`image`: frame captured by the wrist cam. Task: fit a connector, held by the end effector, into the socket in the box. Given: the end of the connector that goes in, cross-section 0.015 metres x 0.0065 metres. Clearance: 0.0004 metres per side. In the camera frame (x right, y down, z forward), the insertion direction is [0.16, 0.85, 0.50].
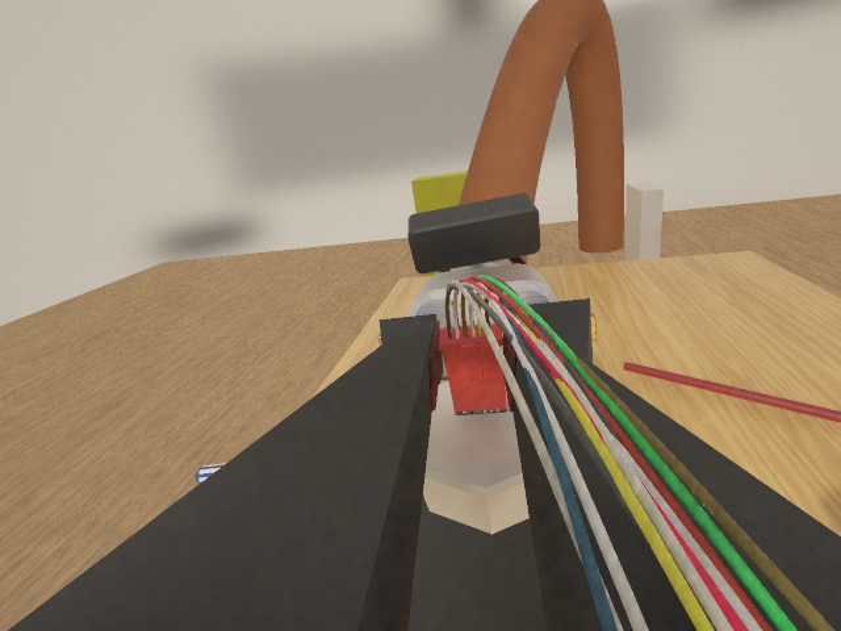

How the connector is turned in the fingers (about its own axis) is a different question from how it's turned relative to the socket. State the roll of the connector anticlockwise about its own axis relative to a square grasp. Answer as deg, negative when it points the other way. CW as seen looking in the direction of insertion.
-1
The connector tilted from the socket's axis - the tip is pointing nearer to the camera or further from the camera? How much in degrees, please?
1° further
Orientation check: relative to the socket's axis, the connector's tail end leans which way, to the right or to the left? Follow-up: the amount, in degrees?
1° left
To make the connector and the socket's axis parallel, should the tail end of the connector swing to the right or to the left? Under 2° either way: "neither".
neither
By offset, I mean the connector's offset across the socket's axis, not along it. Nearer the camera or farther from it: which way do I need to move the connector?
Farther from it.
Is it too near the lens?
Yes
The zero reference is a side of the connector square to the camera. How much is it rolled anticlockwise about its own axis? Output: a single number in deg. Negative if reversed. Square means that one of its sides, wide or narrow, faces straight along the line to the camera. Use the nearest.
-6
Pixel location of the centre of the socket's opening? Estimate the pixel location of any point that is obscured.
(480, 405)
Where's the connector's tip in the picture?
(480, 402)
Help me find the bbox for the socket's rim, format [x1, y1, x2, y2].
[454, 395, 508, 415]
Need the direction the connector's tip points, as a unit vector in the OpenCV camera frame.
[0.18, 0.84, 0.51]
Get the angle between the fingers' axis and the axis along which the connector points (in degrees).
78
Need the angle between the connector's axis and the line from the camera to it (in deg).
46
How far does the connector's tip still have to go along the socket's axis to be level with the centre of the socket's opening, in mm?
3.2 mm
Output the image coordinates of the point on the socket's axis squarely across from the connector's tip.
(479, 397)
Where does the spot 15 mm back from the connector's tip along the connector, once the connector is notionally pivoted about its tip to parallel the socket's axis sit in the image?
(474, 362)
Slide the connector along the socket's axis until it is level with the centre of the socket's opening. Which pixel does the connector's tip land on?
(481, 410)
